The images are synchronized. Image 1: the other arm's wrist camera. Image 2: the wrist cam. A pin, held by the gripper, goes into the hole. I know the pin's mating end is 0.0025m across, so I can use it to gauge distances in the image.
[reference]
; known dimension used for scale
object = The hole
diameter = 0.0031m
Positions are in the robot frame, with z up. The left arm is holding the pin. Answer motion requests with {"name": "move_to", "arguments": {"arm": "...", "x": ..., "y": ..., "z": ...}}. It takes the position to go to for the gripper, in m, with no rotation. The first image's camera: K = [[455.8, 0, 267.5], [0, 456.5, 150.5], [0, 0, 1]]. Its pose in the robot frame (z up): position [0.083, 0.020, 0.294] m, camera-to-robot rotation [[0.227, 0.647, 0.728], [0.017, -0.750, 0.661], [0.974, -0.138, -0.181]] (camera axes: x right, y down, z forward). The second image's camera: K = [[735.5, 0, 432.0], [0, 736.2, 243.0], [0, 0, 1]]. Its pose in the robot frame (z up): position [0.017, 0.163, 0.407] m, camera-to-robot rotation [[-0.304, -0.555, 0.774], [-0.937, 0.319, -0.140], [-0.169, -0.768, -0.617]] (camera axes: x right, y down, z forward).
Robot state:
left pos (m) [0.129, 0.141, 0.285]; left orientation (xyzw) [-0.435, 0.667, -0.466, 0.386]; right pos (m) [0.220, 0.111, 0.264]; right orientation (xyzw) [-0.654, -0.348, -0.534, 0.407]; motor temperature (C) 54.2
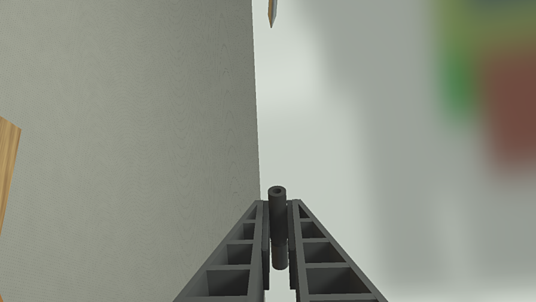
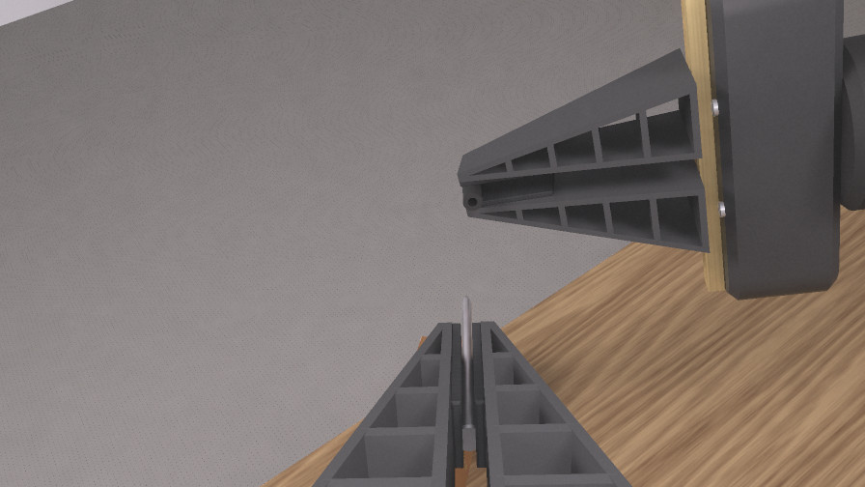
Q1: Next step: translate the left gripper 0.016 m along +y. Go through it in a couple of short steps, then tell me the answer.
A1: Now at [0.129, 0.141, 0.285]
Move by [0.000, 0.016, 0.000]
x: 0.129 + 0.000 = 0.129
y: 0.141 + 0.016 = 0.157
z: 0.285 + 0.000 = 0.285
Answer: {"name": "move_to", "arguments": {"arm": "left", "x": 0.129, "y": 0.157, "z": 0.285}}
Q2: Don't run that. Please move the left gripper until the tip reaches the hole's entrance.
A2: {"name": "move_to", "arguments": {"arm": "left", "x": 0.180, "y": 0.122, "z": 0.276}}
